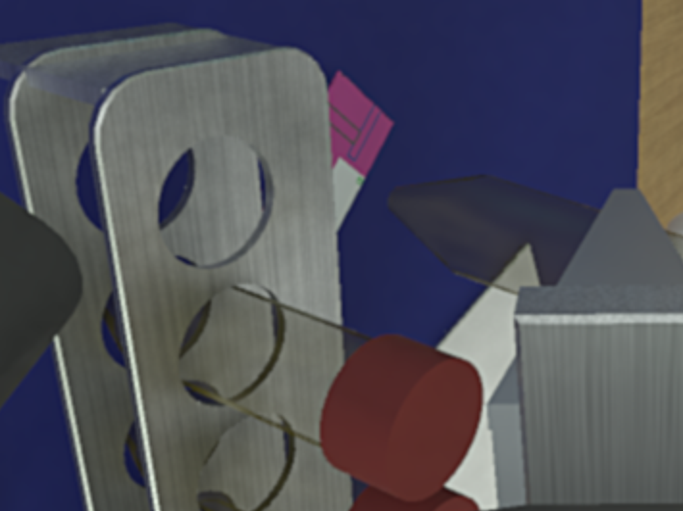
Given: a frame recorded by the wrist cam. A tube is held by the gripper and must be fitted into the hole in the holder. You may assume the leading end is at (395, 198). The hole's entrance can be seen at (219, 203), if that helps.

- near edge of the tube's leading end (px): (388, 196)
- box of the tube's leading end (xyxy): [387, 186, 403, 211]
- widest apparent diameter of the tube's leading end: 25 px
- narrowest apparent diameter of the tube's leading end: 14 px
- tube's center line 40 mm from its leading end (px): (567, 255)
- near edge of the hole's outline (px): (161, 187)
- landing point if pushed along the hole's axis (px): (363, 189)
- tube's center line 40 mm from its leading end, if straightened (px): (558, 247)
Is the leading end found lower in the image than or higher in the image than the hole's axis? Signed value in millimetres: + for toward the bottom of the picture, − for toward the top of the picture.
-10.8
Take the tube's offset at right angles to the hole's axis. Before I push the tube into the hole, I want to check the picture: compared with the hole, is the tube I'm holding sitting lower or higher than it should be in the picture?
higher
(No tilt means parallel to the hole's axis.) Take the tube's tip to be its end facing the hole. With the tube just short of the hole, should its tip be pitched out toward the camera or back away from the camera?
Back away from the camera
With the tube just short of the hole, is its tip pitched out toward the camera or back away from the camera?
Out toward the camera
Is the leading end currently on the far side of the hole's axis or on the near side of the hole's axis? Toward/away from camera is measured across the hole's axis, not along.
far side
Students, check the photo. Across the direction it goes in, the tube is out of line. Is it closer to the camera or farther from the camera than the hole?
Farther
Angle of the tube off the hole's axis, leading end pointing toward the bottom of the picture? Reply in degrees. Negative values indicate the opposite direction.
-1
